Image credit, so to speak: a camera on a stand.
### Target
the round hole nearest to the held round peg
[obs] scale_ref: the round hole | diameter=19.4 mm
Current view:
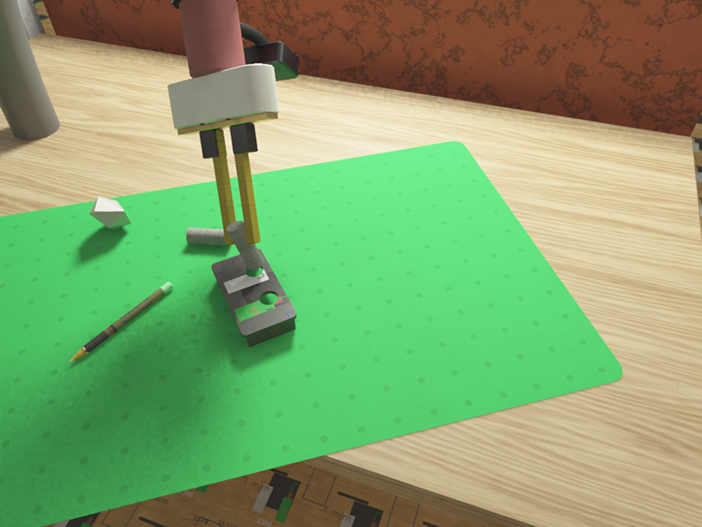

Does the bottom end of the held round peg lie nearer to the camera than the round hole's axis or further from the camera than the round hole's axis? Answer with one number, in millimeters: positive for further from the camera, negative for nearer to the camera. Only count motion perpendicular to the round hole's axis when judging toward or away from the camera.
-3
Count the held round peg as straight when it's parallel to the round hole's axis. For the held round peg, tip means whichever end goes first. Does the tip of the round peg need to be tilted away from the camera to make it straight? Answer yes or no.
yes
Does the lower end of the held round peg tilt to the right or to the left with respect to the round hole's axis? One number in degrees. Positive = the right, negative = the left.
16
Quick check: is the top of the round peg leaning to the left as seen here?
Yes.
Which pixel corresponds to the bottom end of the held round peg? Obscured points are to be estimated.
[256, 264]
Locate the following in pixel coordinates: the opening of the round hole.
[254, 270]
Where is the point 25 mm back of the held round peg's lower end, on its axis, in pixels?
[246, 246]
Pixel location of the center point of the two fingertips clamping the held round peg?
[243, 243]
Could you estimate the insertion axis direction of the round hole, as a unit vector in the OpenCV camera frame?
[0.02, 0.70, 0.71]
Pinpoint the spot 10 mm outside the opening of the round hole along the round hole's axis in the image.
[252, 263]
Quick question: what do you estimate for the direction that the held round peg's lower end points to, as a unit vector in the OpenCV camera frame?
[0.34, 0.77, 0.55]
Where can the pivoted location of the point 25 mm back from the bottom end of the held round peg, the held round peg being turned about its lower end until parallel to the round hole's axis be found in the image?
[253, 247]
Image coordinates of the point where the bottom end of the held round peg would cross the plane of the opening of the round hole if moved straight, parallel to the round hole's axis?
[257, 271]
